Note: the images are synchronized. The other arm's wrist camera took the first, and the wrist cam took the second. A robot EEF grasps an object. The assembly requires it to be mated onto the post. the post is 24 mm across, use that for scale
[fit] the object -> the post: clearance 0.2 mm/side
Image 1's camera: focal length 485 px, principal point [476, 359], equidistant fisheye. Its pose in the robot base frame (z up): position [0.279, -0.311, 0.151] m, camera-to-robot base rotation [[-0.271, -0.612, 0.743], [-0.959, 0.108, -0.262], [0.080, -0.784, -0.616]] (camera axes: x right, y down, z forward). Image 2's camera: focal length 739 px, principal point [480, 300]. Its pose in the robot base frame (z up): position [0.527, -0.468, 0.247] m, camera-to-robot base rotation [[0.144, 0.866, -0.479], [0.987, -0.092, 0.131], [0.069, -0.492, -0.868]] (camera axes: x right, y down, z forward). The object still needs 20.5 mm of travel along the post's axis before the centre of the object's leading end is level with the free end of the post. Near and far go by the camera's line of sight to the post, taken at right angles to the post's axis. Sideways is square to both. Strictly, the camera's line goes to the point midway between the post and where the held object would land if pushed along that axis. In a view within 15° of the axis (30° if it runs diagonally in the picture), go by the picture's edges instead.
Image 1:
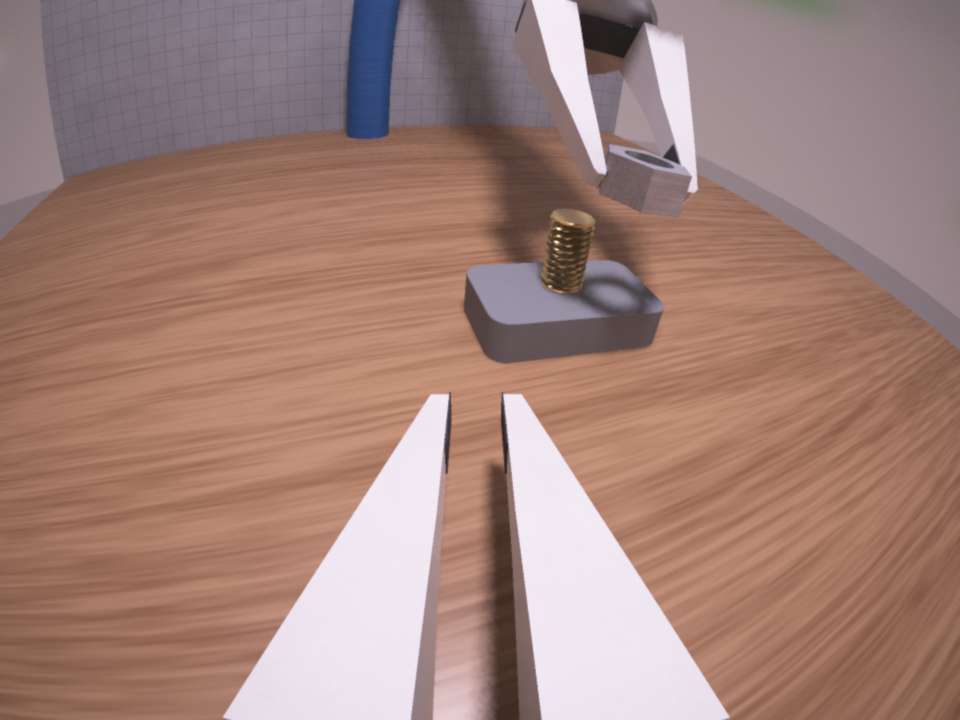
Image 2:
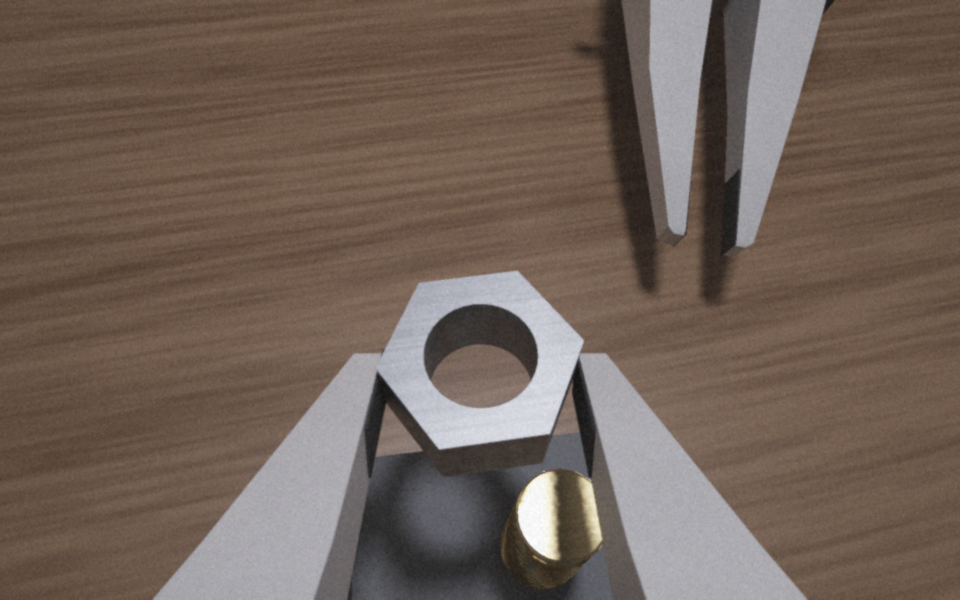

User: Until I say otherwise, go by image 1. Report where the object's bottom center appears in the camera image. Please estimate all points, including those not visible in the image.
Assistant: [637, 199]

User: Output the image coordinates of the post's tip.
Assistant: [573, 216]

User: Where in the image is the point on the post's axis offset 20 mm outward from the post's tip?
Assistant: [580, 180]

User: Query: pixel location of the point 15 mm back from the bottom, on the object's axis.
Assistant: [646, 169]

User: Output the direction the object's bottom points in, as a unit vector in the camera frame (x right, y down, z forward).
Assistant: [-0.15, 0.79, 0.60]

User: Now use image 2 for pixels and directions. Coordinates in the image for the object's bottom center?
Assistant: [480, 391]

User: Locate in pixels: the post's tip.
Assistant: [562, 514]

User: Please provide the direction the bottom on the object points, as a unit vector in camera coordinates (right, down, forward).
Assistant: [0.00, 0.49, 0.87]

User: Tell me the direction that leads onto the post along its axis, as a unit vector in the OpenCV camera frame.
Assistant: [-0.07, 0.49, 0.87]

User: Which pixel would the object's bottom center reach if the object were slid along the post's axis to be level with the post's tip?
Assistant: [475, 421]

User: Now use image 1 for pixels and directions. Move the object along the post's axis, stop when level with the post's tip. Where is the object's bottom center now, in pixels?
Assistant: [628, 237]

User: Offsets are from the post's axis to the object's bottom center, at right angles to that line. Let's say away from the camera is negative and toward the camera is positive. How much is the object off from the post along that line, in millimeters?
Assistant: +12 mm

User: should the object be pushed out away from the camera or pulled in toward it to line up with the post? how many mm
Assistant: pushed out away from the camera, 12 mm

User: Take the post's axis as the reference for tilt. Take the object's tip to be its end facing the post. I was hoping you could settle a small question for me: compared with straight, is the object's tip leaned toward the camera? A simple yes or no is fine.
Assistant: Yes

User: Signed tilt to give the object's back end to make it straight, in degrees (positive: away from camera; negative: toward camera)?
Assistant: -2°

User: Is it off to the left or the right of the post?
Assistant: right

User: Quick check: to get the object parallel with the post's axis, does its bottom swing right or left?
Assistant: right

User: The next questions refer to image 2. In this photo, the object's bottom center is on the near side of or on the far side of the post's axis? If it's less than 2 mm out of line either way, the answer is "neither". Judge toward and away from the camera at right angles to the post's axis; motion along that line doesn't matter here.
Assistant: far side

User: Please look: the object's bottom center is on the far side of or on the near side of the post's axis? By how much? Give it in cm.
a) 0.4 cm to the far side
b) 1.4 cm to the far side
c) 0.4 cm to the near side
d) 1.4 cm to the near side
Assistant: b
